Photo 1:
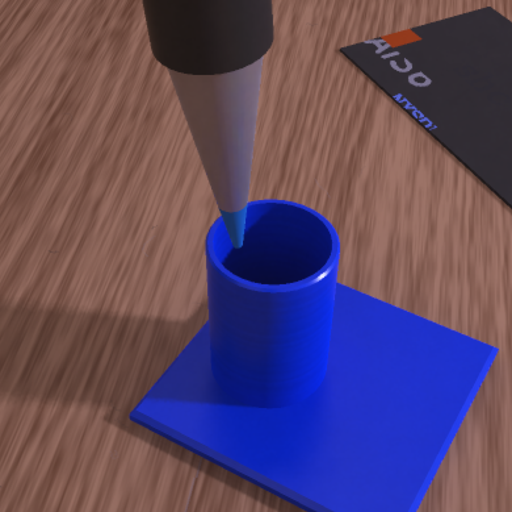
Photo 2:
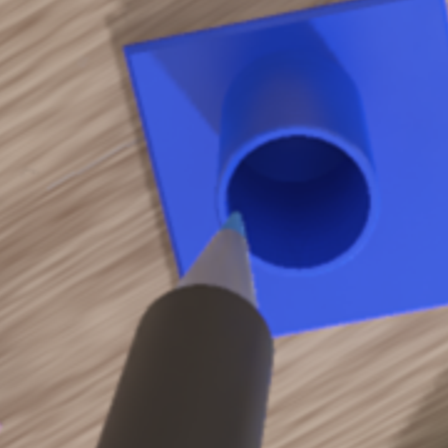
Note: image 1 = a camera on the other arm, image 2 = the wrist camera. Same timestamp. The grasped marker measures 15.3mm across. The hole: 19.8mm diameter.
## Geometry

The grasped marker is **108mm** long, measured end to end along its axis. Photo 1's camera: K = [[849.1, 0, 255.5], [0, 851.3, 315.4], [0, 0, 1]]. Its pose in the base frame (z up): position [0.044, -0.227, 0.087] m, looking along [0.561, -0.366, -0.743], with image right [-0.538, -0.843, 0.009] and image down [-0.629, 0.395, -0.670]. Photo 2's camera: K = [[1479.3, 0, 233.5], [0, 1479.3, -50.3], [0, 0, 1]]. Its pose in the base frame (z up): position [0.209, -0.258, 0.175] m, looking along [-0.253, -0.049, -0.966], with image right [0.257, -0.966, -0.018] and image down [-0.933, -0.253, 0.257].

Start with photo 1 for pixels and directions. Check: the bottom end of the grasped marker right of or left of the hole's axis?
left

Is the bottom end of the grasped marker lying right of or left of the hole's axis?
left

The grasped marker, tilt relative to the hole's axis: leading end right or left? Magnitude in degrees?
right, 4.6°

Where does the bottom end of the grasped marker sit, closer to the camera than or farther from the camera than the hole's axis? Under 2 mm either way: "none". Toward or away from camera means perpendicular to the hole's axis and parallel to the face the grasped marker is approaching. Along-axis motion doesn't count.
closer

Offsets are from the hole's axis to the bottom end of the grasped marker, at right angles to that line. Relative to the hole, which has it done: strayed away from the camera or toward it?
toward

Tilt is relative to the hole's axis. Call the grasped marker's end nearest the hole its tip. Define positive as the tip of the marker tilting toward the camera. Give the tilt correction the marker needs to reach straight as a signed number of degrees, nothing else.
1.9

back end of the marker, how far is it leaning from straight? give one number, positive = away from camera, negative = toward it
-1.9°
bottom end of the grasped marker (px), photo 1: [237, 244]
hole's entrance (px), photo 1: [272, 241]
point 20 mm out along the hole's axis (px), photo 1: [275, 142]
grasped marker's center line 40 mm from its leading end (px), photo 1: [208, 8]
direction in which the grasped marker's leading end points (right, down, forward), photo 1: [0.07, 0.64, 0.76]
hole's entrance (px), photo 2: [297, 202]
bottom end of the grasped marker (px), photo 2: [235, 217]
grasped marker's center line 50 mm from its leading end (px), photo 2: [187, 417]
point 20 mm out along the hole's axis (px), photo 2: [301, 272]
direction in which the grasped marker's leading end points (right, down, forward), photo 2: [0.10, -0.22, 0.97]
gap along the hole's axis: 5.0 mm
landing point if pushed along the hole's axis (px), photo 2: [236, 201]
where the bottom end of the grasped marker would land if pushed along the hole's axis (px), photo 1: [237, 267]
